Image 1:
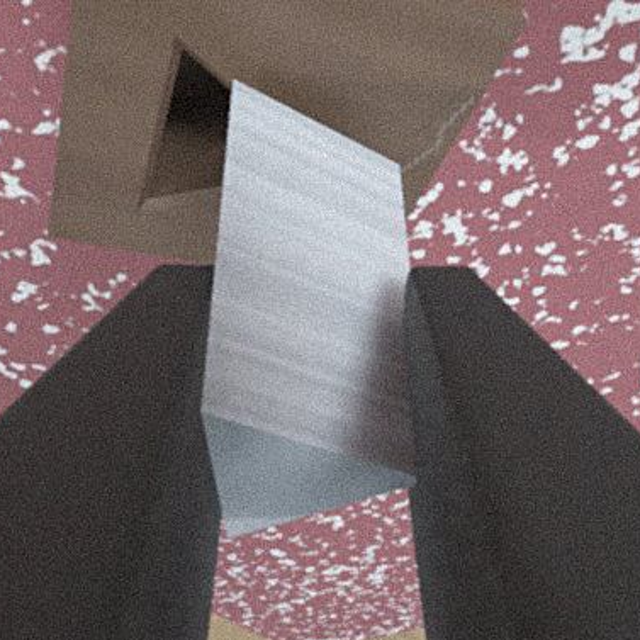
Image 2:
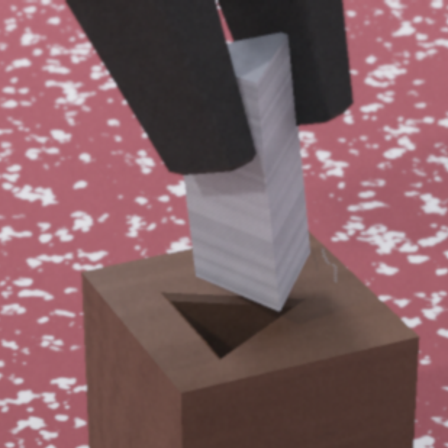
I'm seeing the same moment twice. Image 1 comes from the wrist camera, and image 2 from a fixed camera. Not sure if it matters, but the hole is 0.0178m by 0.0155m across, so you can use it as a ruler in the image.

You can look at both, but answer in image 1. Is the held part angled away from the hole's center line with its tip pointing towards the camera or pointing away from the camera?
away

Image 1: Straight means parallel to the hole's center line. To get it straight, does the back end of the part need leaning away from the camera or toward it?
Away from the camera

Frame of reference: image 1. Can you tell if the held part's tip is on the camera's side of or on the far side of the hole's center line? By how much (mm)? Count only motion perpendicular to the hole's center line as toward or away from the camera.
camera's side, 1 mm

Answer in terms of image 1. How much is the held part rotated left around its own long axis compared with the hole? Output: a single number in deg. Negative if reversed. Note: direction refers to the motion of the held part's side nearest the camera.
20

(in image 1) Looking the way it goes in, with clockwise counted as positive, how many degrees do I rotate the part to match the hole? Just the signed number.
+20

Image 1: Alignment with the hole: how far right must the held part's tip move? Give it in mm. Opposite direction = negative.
-7
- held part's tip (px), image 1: [294, 163]
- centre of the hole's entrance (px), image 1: [217, 150]
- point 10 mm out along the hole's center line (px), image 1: [219, 226]
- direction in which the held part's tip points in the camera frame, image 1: [-0.04, -0.82, 0.58]
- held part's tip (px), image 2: [261, 279]
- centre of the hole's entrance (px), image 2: [228, 316]
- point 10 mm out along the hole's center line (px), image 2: [228, 253]
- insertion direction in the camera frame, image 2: [0.01, 0.85, 0.52]
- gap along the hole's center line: 3 mm
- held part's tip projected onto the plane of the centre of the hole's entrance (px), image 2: [261, 297]
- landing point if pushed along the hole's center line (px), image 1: [292, 142]

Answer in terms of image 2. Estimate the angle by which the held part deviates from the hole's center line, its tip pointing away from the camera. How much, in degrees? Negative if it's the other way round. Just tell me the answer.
0

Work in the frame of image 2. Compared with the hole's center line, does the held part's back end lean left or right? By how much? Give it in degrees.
left, 6°

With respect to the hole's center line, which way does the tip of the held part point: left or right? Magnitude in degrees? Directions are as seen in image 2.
right, 6°
